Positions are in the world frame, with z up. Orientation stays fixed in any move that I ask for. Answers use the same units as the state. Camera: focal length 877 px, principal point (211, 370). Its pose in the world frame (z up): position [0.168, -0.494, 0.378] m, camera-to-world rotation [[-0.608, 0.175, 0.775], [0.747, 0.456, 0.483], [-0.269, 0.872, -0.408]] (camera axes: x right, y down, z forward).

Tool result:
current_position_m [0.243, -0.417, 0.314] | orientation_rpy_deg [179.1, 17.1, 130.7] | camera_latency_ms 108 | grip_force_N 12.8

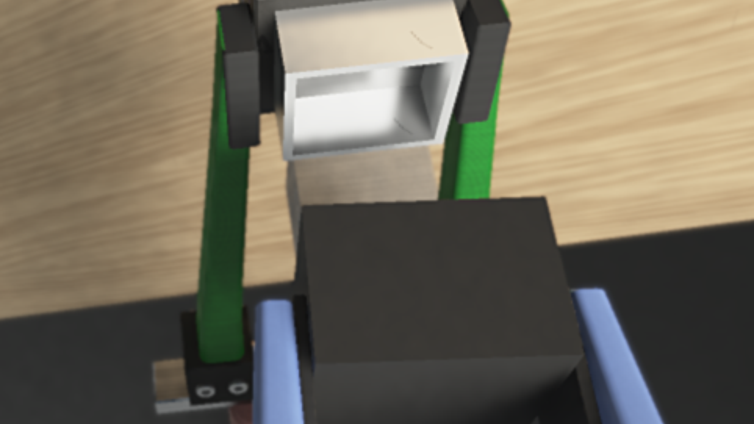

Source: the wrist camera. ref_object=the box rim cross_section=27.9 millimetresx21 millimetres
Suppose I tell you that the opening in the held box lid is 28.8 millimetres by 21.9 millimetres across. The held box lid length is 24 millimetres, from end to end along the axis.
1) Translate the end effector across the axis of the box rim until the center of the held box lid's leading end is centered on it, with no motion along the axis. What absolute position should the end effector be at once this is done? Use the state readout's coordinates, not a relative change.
[0.245, -0.416, 0.314]
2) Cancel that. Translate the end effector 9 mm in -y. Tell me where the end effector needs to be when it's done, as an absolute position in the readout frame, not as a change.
[0.243, -0.426, 0.314]
